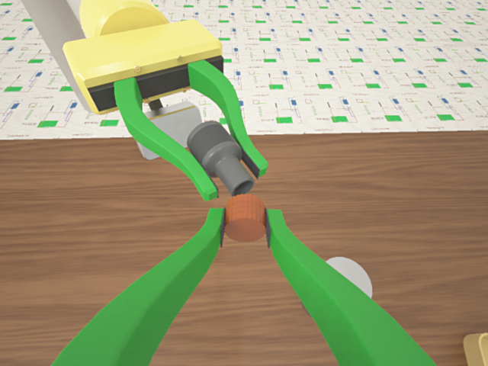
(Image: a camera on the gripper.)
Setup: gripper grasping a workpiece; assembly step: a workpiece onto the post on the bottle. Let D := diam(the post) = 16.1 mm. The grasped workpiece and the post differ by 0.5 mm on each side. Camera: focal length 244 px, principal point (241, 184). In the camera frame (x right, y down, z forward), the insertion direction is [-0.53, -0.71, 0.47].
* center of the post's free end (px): (243, 188)
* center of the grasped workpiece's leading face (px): (245, 207)
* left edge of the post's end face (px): (232, 196)
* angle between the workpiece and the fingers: 25°
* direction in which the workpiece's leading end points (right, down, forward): [0.02, -0.70, 0.71]
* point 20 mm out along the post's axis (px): (263, 215)
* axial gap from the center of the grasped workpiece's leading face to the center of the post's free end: 11.4 mm
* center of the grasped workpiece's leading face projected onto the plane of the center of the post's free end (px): (234, 192)

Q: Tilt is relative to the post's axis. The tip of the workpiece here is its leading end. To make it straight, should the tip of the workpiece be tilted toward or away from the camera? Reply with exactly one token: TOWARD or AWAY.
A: TOWARD
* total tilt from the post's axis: 35°
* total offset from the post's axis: 6.1 mm
